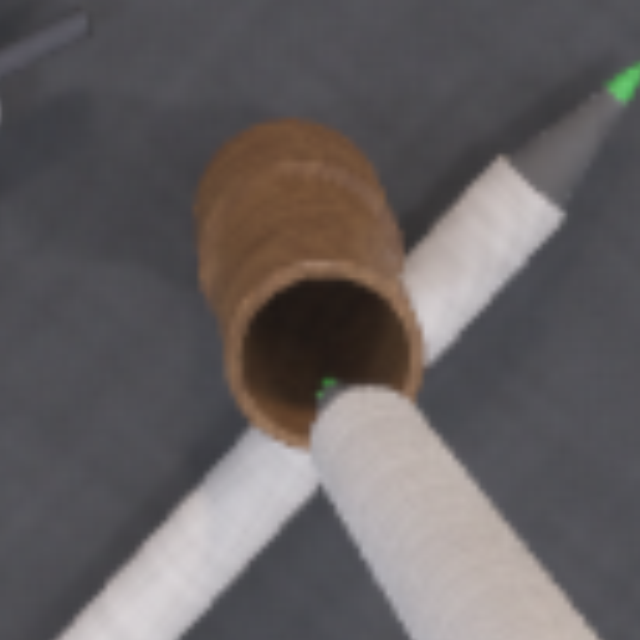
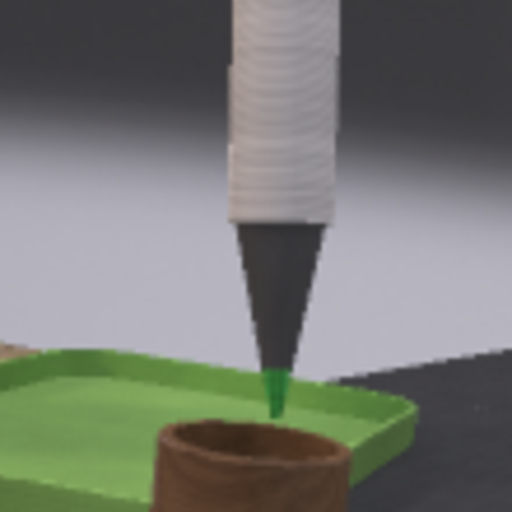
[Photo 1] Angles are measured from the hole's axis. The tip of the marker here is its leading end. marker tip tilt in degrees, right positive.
-7
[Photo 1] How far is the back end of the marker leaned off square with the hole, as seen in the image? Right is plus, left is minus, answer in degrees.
7°
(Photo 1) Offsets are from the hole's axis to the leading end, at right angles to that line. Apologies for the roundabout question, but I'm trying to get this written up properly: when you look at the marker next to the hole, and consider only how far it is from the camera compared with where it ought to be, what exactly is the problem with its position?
It's too far from the camera
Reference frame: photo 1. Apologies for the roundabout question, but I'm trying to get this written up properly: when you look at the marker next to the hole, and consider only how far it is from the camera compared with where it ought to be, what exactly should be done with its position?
Move it closer to the camera
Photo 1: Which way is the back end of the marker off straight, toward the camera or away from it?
Toward the camera, by 3°.
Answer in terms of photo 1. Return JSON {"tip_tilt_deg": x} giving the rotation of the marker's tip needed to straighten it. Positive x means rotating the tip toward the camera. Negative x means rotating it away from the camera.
{"tip_tilt_deg": 3}
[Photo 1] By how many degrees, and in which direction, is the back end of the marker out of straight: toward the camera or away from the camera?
3°, toward the camera
